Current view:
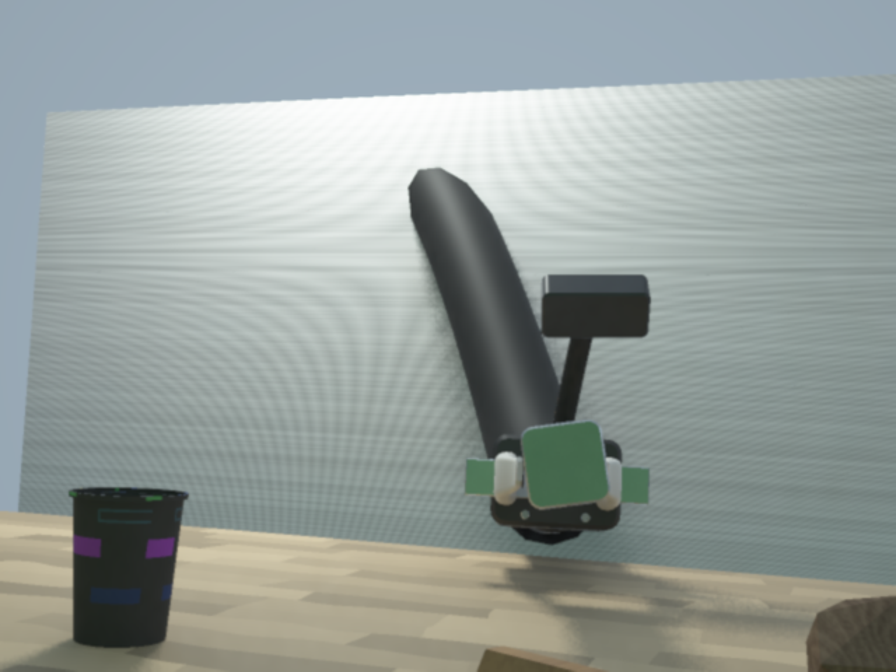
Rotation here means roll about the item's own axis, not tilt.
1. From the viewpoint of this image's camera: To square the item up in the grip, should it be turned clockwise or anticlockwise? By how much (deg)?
Clockwise, 10 degrees
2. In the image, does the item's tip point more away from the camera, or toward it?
Toward
